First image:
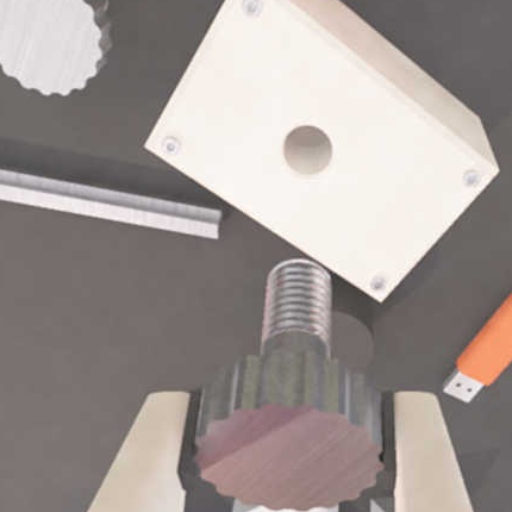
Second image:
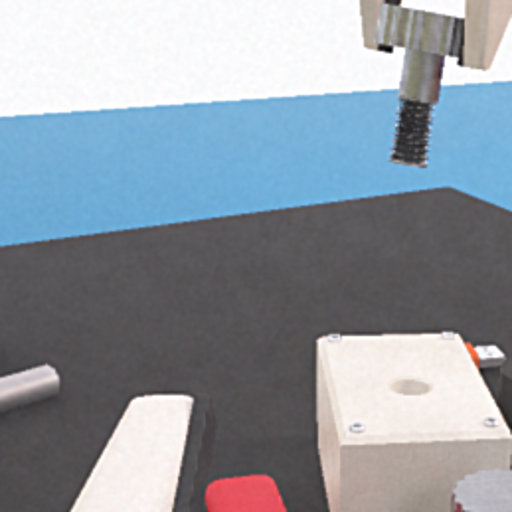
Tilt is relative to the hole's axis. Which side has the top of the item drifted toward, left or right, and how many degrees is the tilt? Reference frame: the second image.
Right, 7°

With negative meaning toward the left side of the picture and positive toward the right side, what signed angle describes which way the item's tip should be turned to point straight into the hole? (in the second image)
+7°

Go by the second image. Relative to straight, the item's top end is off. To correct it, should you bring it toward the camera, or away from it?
toward

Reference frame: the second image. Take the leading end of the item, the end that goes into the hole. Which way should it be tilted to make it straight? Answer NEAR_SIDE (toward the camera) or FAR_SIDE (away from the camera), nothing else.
FAR_SIDE

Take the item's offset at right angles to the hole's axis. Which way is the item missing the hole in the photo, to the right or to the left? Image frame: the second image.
It's missing it to the left.

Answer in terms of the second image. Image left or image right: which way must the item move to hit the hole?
Image right

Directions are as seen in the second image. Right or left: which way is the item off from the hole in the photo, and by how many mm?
Left, 3.2 mm
